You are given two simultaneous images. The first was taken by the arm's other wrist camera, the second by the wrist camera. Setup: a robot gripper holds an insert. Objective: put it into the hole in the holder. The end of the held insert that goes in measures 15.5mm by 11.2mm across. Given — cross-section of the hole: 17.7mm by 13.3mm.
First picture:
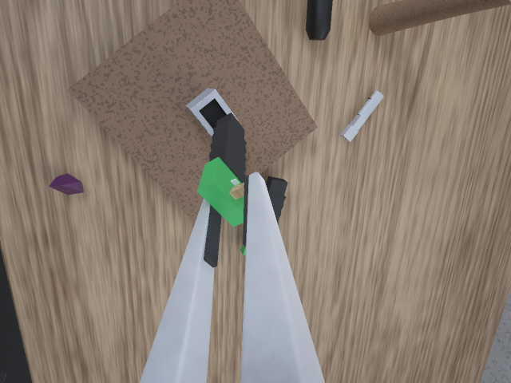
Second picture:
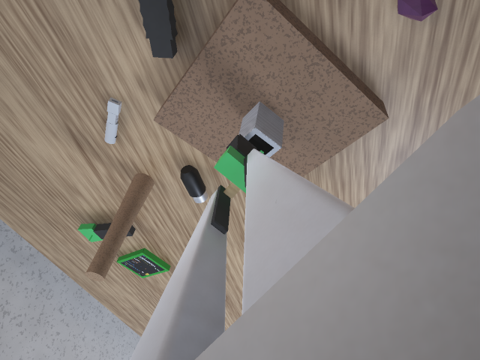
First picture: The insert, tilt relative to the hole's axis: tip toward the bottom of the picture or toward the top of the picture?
up

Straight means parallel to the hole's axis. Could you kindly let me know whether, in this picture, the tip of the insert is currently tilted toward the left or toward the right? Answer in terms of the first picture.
The tip is tilted toward the right.

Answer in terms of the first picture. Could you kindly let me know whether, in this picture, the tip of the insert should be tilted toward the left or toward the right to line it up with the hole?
The tip should be tilted toward the left.

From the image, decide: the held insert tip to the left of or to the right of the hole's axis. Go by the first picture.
right

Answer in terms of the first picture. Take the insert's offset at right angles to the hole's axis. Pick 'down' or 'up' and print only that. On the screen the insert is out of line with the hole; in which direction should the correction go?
up

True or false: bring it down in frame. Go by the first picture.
False
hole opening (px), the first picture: (215, 115)
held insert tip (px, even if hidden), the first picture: (231, 124)
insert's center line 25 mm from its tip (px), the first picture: (229, 146)
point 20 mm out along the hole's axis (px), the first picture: (220, 118)
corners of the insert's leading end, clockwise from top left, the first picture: (218, 120), (231, 112), (243, 129), (230, 136)
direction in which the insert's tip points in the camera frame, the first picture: [-0.01, -0.68, 0.73]
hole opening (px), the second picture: (258, 146)
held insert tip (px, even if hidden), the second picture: (243, 146)
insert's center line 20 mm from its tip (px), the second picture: (243, 153)
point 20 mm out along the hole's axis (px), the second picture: (255, 164)
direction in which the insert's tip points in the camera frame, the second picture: [0.00, -0.31, 0.95]
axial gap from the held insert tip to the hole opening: 5 mm
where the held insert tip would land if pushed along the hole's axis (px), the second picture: (244, 141)
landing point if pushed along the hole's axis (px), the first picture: (229, 123)
